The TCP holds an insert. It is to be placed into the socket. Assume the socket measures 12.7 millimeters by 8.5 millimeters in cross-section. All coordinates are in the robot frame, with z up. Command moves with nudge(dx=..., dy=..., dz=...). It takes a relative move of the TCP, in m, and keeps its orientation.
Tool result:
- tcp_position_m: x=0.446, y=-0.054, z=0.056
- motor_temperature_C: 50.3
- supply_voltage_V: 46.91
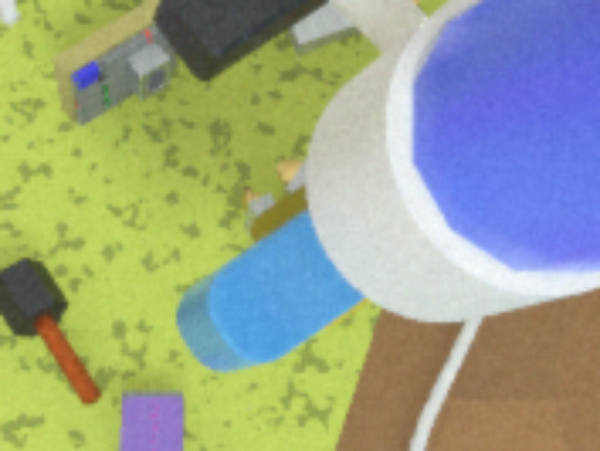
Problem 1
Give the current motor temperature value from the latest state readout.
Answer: 50.3 C

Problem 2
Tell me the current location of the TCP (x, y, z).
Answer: x=0.446, y=-0.054, z=0.056
